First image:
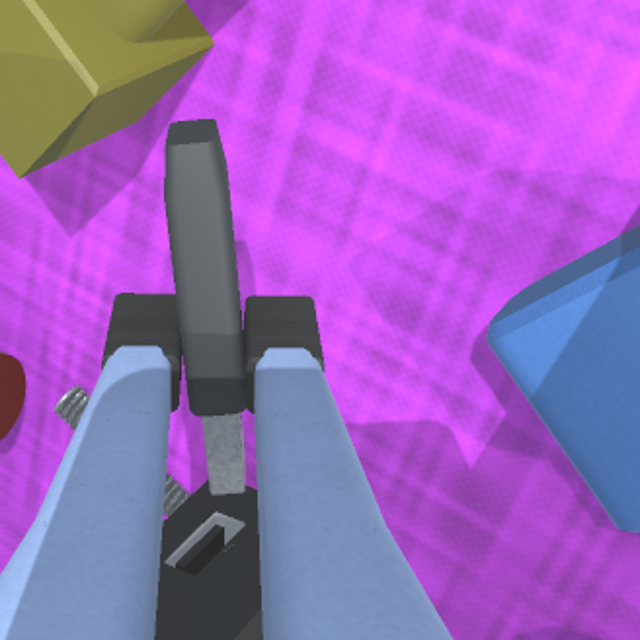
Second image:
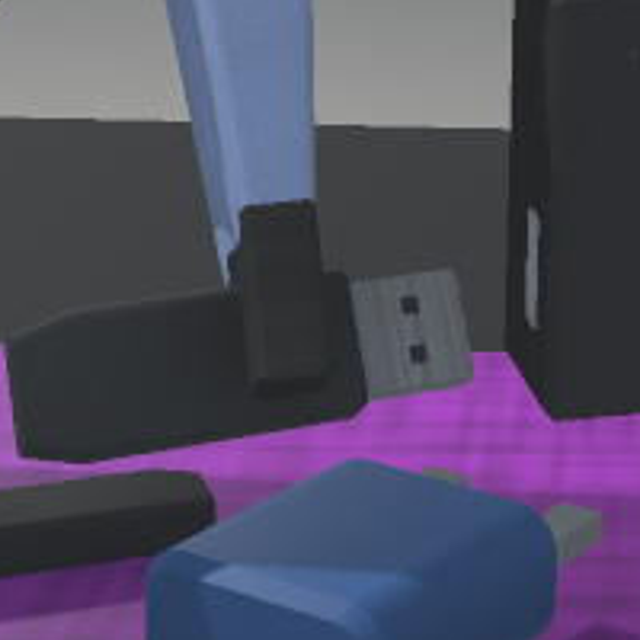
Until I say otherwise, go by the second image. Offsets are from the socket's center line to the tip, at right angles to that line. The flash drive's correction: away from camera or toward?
Toward the camera.
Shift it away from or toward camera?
Toward
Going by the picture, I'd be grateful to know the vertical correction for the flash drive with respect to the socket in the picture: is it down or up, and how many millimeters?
Up, 5.7 mm
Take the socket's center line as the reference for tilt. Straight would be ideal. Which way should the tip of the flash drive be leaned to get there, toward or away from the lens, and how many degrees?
Toward the lens, 6°
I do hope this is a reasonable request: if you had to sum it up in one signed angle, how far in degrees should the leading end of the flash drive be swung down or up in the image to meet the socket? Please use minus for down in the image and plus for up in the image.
-4°
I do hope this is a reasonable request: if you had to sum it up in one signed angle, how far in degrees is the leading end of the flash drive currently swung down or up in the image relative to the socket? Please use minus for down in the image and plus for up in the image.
+4°
